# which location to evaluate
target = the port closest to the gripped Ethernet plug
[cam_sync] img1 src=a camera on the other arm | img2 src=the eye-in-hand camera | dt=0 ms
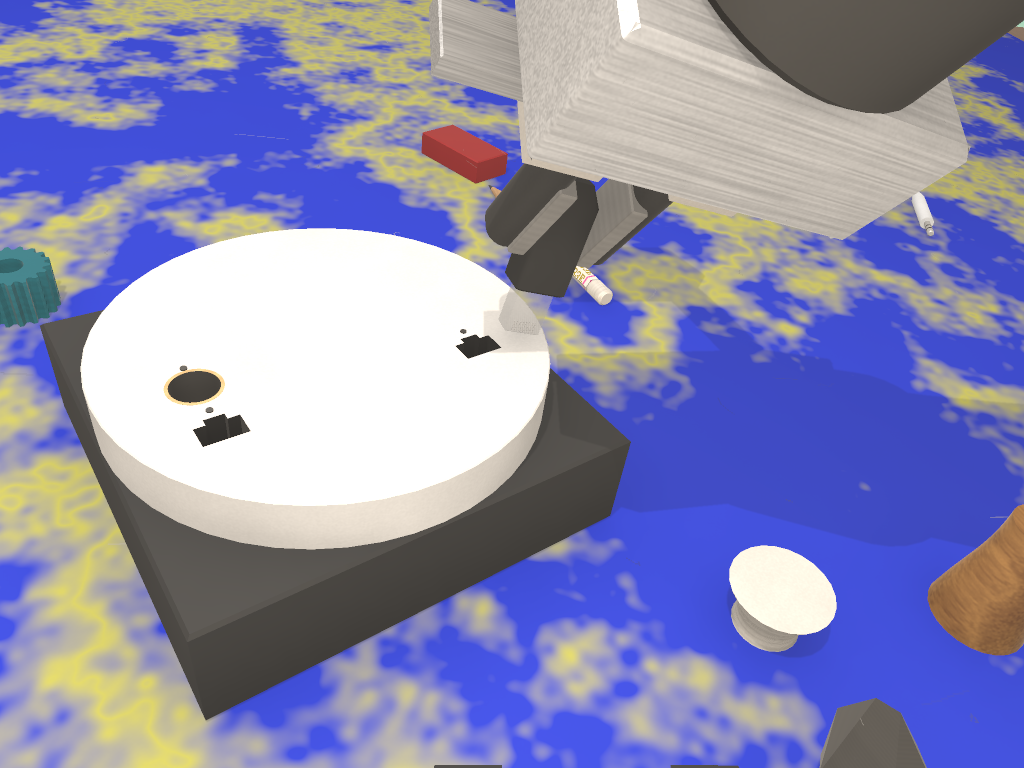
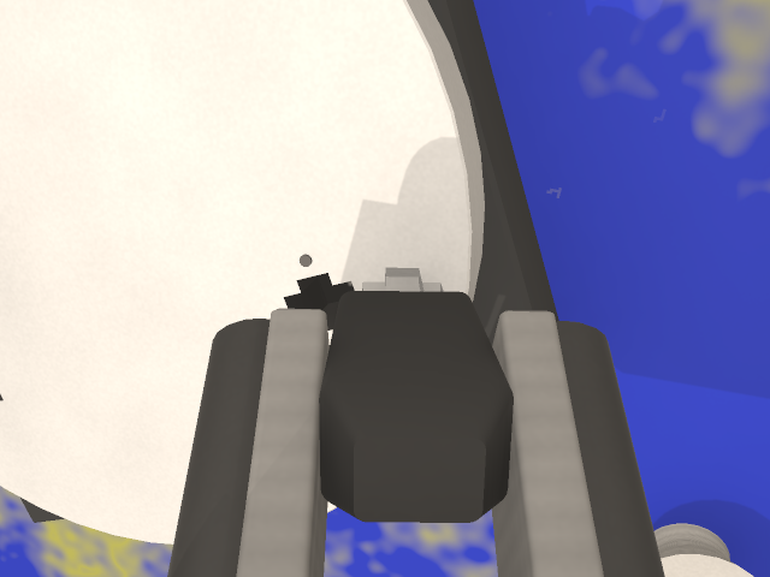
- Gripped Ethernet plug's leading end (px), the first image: (517, 327)
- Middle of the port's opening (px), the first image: (478, 346)
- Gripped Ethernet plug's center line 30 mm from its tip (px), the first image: (550, 240)
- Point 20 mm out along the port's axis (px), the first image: (484, 291)
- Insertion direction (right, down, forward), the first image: [-0.12, 0.77, 0.63]
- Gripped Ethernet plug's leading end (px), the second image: (401, 302)
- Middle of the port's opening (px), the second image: (324, 309)
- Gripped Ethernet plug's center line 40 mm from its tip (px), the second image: (413, 424)
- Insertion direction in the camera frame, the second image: [0.25, -0.34, 0.91]
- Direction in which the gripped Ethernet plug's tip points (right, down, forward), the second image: [-0.01, -0.26, 0.96]
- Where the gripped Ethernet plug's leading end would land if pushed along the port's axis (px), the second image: (406, 295)
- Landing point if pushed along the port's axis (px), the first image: (516, 335)
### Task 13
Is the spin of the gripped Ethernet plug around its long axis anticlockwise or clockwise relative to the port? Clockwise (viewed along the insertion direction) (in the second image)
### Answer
Clockwise
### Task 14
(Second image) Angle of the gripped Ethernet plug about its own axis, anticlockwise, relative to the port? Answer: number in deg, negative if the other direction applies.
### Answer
-18
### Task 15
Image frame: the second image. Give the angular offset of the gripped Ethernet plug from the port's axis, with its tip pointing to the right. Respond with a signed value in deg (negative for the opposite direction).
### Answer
-15
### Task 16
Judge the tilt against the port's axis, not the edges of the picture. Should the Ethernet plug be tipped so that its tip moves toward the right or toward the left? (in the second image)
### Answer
Its tip should move toward the right.
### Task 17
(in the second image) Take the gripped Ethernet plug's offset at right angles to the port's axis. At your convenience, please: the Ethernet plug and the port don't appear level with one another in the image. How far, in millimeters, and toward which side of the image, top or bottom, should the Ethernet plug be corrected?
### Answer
Toward the bottom, 4 mm
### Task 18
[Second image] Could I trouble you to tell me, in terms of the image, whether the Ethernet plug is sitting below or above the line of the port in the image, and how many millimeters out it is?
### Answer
Above, 4 mm
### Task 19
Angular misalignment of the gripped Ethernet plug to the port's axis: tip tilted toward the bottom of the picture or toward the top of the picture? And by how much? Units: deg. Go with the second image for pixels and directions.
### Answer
Down, 6°
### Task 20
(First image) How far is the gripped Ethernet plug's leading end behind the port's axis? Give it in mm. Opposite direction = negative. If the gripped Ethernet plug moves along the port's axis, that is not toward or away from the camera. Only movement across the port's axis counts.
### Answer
8
